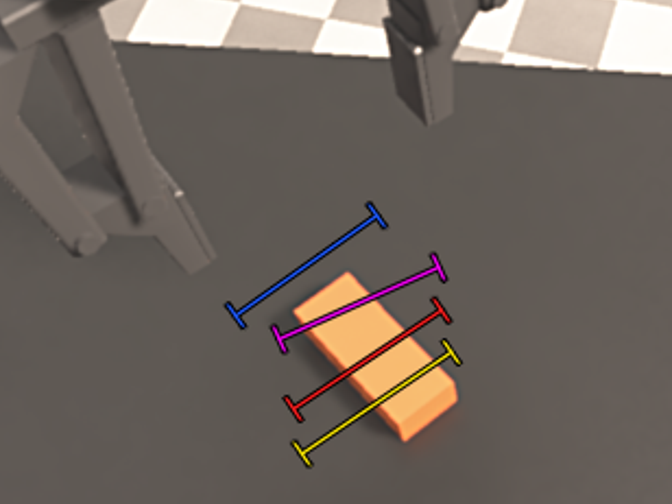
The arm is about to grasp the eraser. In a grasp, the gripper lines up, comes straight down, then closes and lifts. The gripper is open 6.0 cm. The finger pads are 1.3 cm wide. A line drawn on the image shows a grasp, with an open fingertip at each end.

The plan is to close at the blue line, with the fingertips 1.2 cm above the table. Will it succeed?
No.
